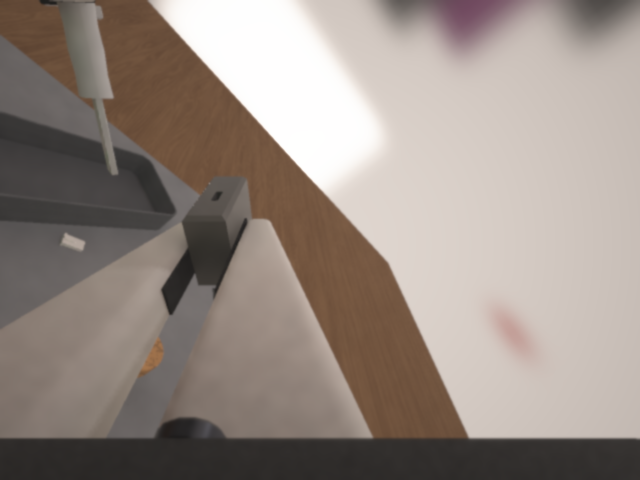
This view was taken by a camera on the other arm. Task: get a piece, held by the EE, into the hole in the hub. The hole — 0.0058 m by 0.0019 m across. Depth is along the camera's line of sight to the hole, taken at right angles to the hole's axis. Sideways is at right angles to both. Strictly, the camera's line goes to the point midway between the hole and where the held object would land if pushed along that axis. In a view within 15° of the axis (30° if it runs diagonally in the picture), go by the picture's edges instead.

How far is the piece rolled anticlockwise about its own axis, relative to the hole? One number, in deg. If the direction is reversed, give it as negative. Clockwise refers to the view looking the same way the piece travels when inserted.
38
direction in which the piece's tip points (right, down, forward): [-0.07, 0.89, 0.45]
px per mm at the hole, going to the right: 4.0
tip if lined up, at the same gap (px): [209, 156]
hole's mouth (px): [216, 195]

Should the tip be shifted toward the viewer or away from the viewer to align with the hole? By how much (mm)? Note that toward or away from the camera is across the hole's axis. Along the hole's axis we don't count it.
away, 1.7 mm
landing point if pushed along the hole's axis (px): [128, 215]

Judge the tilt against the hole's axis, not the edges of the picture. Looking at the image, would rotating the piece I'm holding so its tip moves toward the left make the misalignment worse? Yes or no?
Yes

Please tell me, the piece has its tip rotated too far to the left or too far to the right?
Too far to the left.
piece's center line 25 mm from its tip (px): [82, 32]

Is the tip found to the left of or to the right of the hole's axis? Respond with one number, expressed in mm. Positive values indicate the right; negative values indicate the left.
-20.4

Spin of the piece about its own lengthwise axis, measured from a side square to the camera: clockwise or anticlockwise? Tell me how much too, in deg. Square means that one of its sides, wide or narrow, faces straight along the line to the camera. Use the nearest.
anticlockwise, 6°
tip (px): [112, 171]
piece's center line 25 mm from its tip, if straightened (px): [61, 31]
